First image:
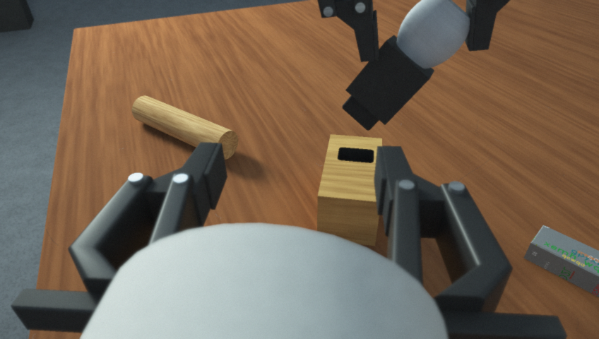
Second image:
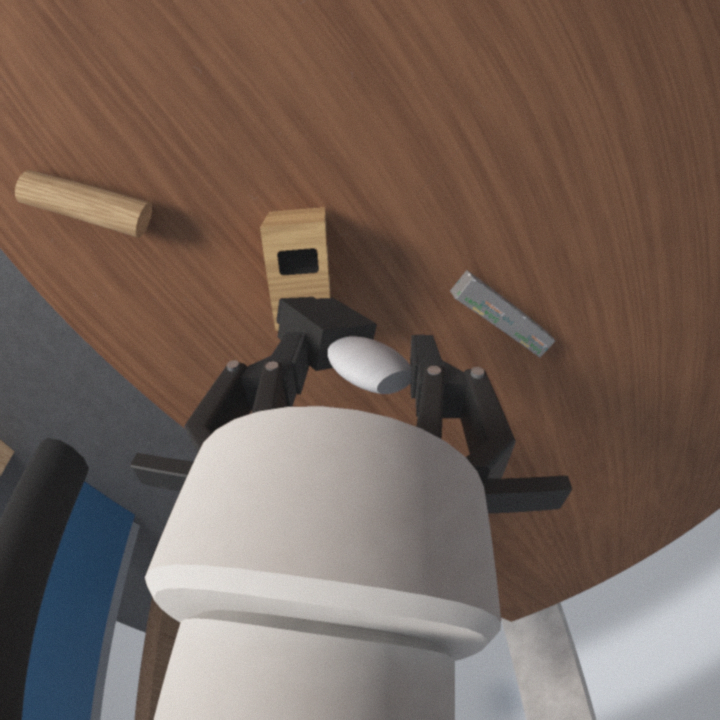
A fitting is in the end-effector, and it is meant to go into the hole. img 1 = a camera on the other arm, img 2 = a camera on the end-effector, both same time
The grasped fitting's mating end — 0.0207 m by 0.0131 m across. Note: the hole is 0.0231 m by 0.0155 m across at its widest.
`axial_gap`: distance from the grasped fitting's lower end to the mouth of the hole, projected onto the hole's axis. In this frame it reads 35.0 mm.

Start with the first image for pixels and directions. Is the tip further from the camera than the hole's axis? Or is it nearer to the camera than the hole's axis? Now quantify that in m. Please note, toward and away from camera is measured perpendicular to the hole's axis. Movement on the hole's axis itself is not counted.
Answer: Nearer, 0.012 m
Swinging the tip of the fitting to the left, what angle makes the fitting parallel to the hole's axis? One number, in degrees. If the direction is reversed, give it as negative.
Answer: -34
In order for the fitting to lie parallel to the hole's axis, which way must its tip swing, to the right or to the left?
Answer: Right
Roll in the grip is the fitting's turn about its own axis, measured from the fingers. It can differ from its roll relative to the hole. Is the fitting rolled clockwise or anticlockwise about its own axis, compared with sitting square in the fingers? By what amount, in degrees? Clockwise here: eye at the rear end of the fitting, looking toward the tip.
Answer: Clockwise, 17 deg
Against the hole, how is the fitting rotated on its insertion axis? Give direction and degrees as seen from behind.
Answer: Clockwise 17°
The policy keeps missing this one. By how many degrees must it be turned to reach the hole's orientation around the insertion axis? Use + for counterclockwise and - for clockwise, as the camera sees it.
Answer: 17°
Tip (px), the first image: [357, 116]
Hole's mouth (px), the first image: [355, 154]
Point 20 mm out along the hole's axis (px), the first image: [358, 128]
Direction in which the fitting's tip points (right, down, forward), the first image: [-0.53, 0.62, 0.58]
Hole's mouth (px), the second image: [298, 262]
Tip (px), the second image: [294, 309]
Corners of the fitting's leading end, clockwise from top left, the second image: [279, 298], [313, 296], [309, 319], [276, 322]
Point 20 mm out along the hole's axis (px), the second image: [295, 275]
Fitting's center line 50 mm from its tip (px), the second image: [355, 352]
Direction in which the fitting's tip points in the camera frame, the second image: [-0.62, -0.45, 0.65]
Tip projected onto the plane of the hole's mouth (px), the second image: [298, 280]
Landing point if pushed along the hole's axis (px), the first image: [353, 165]
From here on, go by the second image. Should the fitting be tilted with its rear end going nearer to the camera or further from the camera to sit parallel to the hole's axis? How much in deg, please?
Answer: Further, 9 deg
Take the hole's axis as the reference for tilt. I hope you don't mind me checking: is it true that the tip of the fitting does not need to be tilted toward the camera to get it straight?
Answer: No
